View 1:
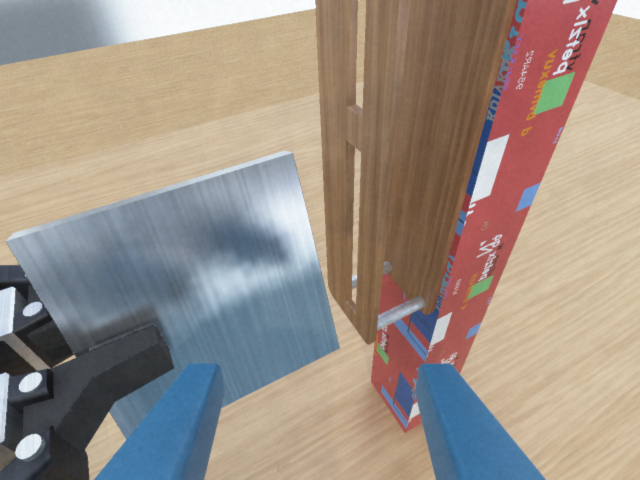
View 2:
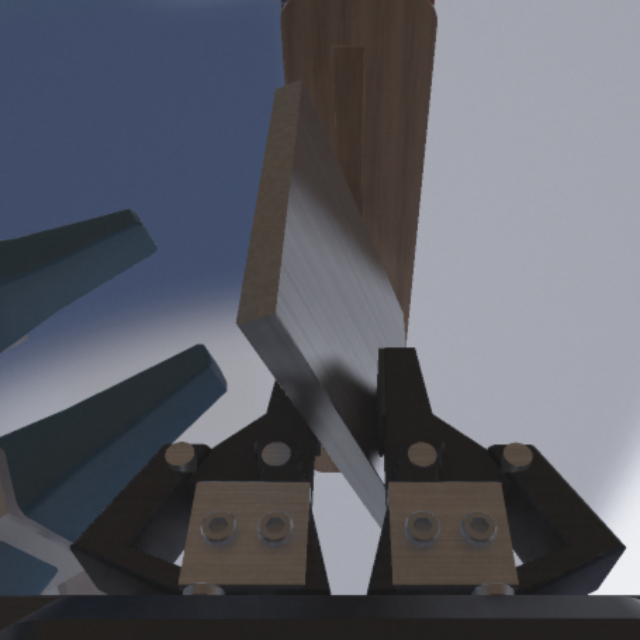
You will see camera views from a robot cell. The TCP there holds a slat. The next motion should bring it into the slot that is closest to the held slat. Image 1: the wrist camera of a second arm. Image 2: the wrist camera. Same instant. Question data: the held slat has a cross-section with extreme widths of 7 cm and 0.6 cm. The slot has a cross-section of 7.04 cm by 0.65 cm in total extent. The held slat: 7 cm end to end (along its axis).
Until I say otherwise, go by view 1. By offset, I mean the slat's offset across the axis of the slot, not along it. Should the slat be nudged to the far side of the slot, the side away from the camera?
No
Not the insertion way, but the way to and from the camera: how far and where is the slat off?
1 mm too far from the camera
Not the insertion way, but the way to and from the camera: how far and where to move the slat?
1 mm closer to the camera
